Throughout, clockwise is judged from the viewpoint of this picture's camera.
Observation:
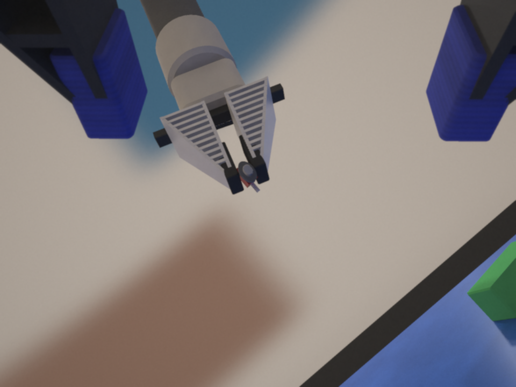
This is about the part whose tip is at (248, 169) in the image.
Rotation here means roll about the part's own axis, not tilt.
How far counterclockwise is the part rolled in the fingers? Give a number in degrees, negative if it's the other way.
18
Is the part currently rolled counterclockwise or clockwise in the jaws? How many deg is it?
Counterclockwise, 18°
